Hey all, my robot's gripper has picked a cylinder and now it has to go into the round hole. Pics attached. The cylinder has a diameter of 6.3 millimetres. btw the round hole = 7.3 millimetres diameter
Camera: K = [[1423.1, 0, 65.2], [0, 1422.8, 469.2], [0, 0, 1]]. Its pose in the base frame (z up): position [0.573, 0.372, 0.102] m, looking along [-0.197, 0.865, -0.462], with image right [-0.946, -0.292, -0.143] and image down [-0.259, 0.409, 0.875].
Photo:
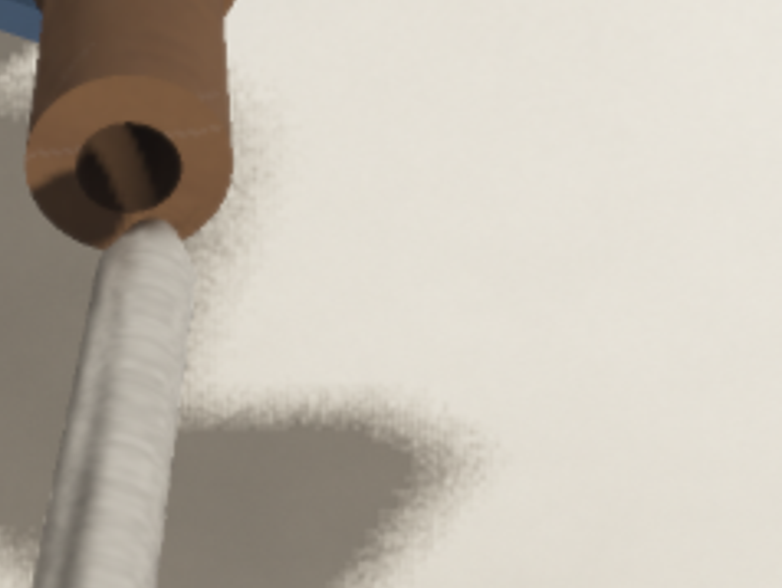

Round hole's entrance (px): (128, 168)
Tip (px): (152, 238)
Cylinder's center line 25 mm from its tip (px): (101, 541)
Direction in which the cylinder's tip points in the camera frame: [0.15, -0.74, 0.66]
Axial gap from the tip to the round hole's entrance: 0.9 cm
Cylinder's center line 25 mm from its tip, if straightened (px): (150, 527)
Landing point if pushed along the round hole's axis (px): (153, 163)

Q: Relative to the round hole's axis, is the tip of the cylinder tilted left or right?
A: Right

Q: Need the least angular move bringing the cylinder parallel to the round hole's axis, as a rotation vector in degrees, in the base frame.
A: [5, -4, -1]

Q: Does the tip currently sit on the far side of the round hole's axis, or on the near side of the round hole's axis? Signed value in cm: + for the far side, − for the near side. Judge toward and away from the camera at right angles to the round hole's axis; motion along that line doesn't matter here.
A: 0.0

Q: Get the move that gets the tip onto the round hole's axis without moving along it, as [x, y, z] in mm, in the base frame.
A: [1.4, 0.9, 0.3]

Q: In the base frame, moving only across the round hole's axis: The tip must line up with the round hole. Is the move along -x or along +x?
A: +x

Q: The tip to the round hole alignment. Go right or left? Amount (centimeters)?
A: Left, 0.2 cm

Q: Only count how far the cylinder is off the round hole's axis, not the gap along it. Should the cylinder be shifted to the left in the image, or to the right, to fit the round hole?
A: It should be shifted to the left.

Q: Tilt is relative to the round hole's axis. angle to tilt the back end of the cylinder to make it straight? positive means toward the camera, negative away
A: +3°

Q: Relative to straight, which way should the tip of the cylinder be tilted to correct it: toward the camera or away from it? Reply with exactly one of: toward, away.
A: away

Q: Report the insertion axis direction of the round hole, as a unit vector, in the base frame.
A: [0.00, 0.30, -0.95]

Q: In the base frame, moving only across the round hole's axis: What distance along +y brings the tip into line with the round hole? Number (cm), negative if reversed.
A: 0.1
